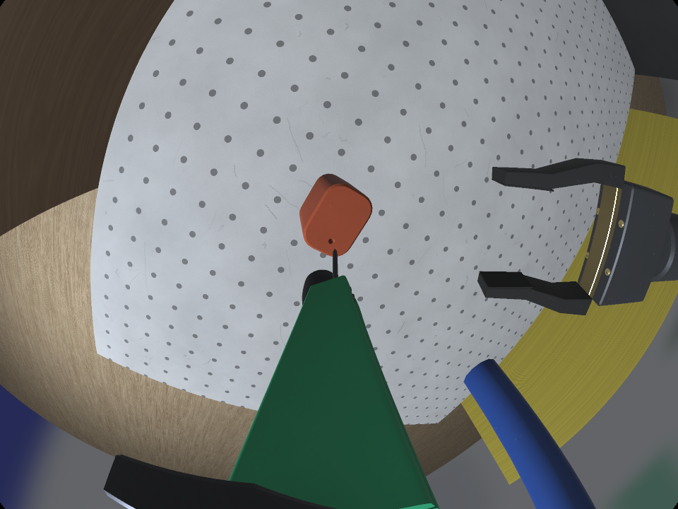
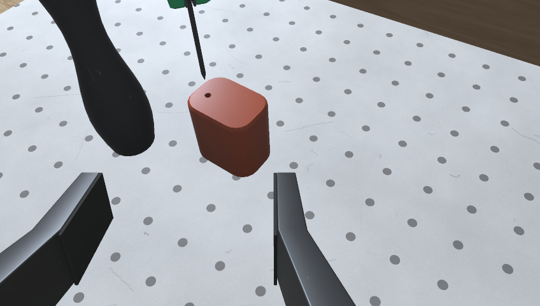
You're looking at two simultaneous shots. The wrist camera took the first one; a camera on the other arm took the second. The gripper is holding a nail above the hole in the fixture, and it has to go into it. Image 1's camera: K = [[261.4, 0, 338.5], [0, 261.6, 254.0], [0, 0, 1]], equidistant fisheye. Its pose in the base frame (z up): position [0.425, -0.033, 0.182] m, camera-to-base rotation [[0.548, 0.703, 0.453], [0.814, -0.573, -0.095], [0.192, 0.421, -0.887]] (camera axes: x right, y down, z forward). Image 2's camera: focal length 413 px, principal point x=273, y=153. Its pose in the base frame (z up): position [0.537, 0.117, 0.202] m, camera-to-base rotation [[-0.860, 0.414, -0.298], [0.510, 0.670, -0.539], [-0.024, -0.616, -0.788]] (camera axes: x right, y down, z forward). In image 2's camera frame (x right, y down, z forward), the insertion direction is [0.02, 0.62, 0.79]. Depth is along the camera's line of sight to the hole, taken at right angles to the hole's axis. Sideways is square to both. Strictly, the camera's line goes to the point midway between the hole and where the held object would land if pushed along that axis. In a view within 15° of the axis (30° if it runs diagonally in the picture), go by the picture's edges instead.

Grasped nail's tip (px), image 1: x=334, y=249
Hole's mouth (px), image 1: x=331, y=241
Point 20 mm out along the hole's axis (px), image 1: x=337, y=255
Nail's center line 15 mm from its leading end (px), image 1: x=335, y=262
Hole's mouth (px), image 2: x=207, y=95
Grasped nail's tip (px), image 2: x=204, y=79
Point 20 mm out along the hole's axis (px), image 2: x=202, y=67
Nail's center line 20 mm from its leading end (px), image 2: x=197, y=45
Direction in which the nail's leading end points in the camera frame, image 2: [0.07, 0.74, 0.67]
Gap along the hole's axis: 11 mm
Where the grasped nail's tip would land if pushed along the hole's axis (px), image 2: x=207, y=95
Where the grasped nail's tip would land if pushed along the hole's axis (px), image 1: x=331, y=241

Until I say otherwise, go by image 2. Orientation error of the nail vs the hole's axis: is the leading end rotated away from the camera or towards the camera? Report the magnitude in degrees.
10° towards

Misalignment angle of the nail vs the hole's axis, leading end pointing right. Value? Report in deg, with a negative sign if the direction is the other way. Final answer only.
0
